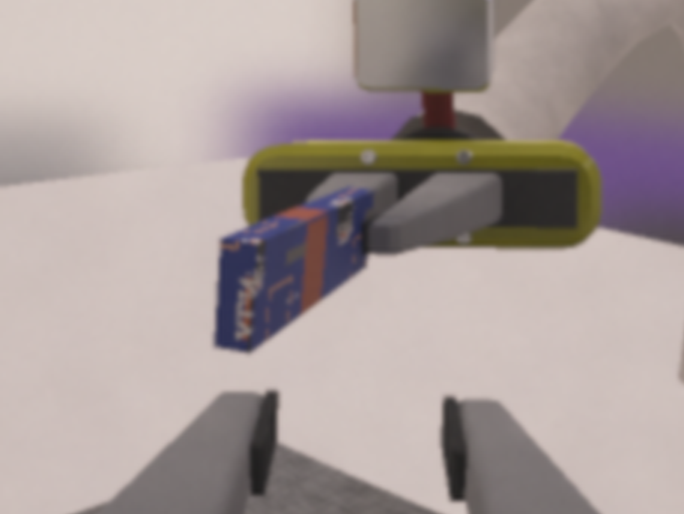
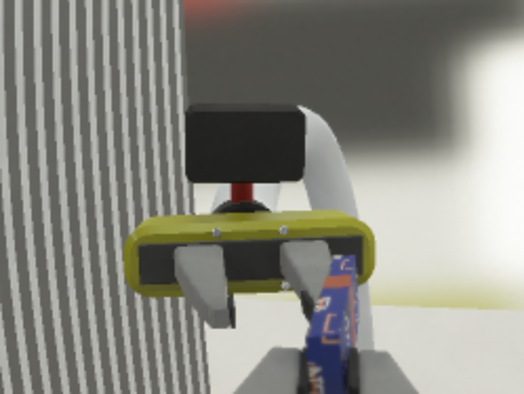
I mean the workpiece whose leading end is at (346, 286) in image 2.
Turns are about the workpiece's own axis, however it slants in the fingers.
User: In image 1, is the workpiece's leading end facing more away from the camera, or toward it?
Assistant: Toward
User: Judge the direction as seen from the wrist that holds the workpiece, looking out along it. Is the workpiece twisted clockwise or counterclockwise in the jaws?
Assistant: Counterclockwise
